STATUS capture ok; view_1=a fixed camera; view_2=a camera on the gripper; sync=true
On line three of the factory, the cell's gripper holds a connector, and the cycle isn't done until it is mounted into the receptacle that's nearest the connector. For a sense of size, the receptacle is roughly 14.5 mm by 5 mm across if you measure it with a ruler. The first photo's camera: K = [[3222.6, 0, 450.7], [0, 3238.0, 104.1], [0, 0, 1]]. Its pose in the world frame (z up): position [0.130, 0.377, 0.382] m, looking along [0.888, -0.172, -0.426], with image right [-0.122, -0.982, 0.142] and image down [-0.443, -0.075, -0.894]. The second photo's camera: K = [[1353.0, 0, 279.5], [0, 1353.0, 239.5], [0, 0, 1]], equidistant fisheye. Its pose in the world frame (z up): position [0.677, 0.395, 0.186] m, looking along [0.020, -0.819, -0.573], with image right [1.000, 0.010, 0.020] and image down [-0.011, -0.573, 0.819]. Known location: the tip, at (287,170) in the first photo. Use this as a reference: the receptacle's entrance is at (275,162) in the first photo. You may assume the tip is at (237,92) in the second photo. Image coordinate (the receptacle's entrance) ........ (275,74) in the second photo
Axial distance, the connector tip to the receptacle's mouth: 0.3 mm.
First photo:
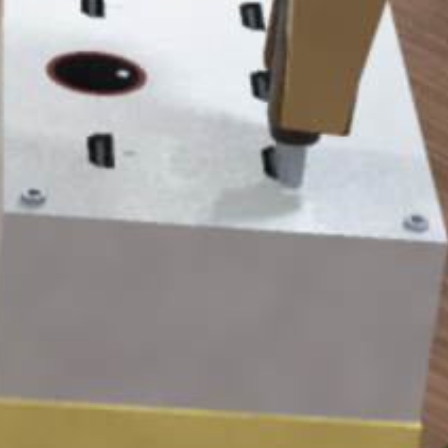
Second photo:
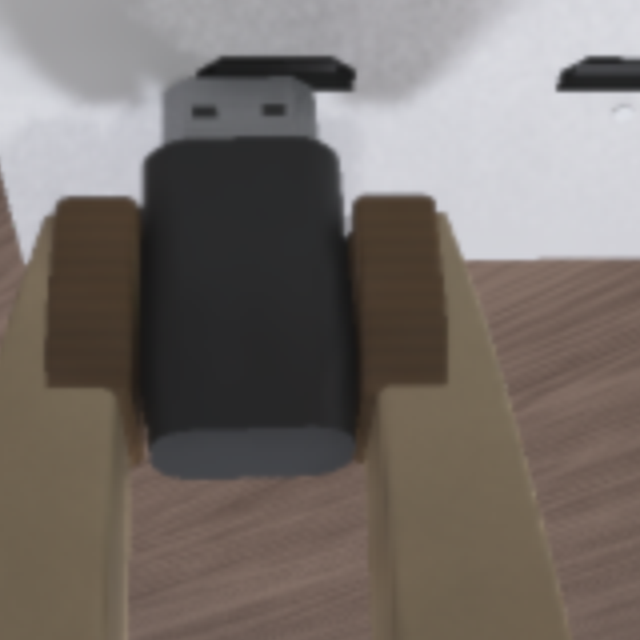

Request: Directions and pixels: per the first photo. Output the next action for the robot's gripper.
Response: Move the connector 2 mm left and 3 mm farther from the camera. Then guide it straight in.
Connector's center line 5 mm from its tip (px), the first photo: (290,146)
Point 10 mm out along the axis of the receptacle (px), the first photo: (281,116)
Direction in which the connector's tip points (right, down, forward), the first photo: [-0.14, 0.91, 0.40]
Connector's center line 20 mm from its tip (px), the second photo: (244,273)
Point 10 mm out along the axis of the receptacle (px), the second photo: (278,160)
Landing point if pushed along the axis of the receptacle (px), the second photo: (237,89)
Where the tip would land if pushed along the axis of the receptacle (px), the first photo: (286,171)
